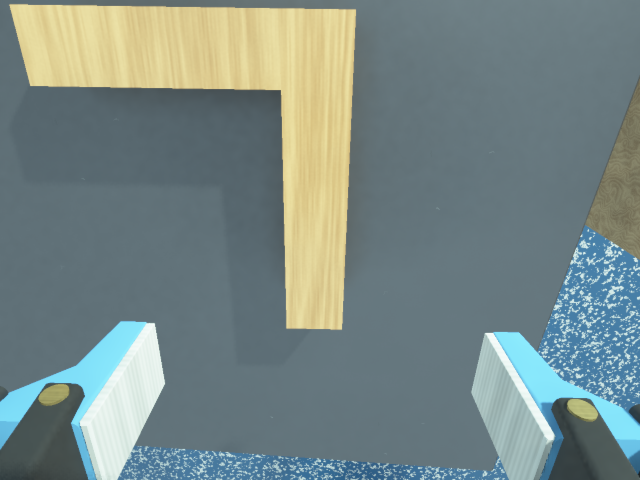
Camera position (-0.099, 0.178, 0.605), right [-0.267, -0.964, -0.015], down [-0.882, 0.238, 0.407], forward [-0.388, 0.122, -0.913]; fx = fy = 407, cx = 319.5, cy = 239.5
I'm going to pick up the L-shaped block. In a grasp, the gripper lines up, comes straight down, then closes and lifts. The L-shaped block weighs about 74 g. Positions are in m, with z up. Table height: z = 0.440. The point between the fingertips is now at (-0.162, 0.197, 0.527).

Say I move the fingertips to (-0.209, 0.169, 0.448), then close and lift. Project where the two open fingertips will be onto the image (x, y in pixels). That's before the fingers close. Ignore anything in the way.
(323, 306) and (492, 310)

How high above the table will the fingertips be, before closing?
0.008 m

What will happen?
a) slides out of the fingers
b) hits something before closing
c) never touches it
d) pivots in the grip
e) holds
b

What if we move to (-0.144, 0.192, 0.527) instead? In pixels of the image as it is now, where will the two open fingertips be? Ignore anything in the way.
(146, 285) and (490, 295)

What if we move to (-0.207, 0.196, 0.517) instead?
(237, 445) and (488, 453)

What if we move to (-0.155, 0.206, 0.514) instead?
(137, 306) and (425, 314)

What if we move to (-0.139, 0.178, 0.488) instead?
(235, 196) and (490, 203)

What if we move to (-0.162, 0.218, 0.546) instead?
(34, 435) and (405, 446)

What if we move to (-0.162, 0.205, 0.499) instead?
(170, 299) and (420, 306)

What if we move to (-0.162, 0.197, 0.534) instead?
(148, 376) and (488, 386)
